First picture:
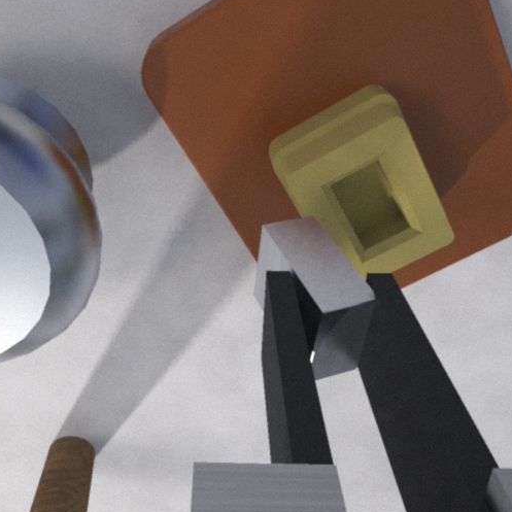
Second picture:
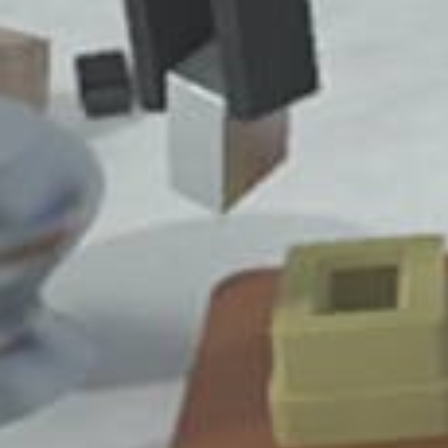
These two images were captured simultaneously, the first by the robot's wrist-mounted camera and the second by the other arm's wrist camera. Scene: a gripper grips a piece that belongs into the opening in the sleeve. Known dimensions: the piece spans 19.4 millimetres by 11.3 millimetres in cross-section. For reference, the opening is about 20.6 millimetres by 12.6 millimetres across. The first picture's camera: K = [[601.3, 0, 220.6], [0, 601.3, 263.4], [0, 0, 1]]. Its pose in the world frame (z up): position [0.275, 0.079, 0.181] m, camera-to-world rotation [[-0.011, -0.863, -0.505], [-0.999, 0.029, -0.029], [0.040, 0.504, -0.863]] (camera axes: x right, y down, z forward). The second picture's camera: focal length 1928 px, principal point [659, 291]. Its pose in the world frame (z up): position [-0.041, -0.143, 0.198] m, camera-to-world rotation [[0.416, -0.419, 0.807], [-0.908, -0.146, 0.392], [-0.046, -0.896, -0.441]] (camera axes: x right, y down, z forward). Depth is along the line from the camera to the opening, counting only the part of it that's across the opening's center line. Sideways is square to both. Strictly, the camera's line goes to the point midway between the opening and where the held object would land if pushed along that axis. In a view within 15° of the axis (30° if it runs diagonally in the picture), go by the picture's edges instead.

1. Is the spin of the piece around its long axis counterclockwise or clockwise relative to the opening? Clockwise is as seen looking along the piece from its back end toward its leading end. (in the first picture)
clockwise
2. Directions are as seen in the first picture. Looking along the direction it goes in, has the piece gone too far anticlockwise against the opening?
No
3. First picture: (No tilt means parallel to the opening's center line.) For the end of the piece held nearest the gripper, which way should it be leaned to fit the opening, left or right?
left
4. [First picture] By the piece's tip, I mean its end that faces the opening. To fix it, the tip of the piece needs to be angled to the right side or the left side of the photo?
It needs to be angled to the right side.
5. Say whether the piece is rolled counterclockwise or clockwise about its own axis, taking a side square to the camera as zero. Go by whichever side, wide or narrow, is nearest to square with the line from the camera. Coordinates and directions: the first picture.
clockwise
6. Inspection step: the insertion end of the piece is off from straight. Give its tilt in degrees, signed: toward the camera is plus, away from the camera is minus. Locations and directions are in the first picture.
18°
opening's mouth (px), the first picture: [373, 210]
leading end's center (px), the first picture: [281, 256]
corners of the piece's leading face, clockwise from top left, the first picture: [262, 224], [312, 215], [298, 284], [253, 294]
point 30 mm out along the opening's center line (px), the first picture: [412, 275]
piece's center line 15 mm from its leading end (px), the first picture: [313, 303]
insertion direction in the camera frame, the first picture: [-0.04, -0.50, 0.86]
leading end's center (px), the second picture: [229, 174]
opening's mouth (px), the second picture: [362, 281]
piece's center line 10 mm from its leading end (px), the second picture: [230, 131]
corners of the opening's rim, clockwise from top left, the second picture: [329, 259], [399, 254], [396, 304], [322, 310]
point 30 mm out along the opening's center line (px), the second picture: [342, 122]
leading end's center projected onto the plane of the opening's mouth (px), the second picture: [243, 265]
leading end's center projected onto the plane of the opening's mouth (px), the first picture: [272, 219]
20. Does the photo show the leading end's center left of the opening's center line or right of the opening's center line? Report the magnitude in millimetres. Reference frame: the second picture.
20.2 mm left
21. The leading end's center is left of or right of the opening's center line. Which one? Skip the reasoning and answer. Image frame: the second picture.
left
